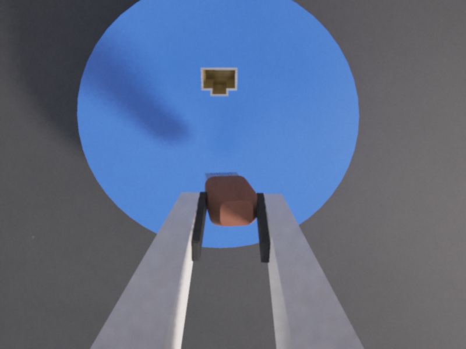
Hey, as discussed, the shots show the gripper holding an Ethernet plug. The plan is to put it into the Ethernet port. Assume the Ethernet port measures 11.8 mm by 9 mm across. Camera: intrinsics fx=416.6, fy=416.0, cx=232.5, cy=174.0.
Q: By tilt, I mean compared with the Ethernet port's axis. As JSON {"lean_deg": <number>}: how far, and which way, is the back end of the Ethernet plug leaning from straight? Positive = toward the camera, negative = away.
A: {"lean_deg": 13}
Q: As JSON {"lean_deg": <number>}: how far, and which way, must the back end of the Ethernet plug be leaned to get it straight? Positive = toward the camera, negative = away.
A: {"lean_deg": -13}
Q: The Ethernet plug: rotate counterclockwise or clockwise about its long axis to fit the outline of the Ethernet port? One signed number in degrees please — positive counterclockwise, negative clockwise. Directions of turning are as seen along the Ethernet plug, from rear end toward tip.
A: 1
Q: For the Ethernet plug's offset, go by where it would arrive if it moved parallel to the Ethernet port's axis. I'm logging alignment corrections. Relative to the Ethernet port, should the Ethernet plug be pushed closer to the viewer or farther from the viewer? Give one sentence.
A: It should be pushed closer to the viewer.
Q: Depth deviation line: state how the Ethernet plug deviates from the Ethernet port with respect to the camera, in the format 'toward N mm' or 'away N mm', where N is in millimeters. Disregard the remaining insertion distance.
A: away 33 mm
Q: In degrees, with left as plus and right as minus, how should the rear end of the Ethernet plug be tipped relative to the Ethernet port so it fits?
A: +7°
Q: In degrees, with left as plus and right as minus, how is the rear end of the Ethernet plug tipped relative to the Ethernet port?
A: -7°
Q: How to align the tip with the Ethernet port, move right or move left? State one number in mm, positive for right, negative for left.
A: -4
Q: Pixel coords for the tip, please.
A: (220, 181)
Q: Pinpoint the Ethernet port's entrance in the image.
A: (219, 79)
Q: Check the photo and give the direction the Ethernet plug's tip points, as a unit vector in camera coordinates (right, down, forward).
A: [-0.15, -0.23, 0.96]
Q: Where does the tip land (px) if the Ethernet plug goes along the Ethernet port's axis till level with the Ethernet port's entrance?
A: (221, 161)
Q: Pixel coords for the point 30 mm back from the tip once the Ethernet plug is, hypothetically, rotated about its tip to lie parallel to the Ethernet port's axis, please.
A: (217, 225)
